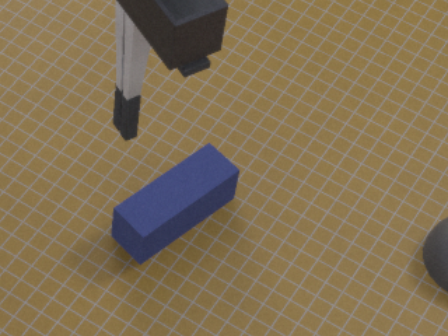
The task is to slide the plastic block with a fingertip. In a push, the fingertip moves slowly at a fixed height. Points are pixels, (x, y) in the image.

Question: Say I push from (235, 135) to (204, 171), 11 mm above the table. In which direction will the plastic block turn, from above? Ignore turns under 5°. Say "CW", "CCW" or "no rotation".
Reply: no rotation
